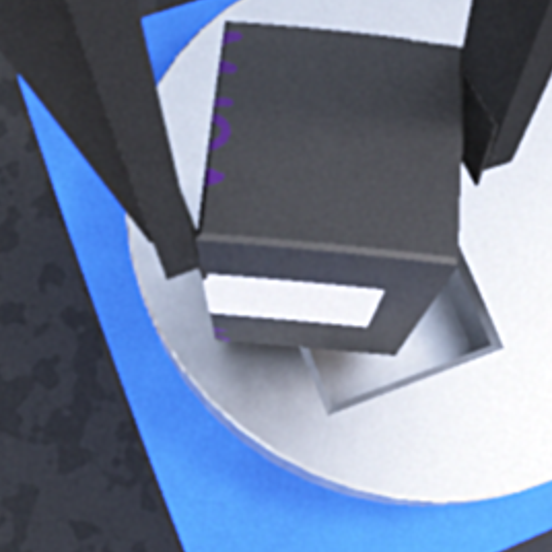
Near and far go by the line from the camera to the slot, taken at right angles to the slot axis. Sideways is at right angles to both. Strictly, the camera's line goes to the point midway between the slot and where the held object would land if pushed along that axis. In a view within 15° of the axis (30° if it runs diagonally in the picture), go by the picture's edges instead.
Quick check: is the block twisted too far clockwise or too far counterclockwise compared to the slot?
clockwise

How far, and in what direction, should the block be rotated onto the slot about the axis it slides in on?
26 degrees counterclockwise

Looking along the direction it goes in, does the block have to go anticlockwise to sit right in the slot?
Yes

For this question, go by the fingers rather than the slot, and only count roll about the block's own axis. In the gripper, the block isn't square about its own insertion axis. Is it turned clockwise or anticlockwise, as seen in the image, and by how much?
clockwise, 26°

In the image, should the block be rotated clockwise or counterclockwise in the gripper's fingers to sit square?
counterclockwise

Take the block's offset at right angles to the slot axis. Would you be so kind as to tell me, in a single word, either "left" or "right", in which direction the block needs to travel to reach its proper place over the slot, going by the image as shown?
right
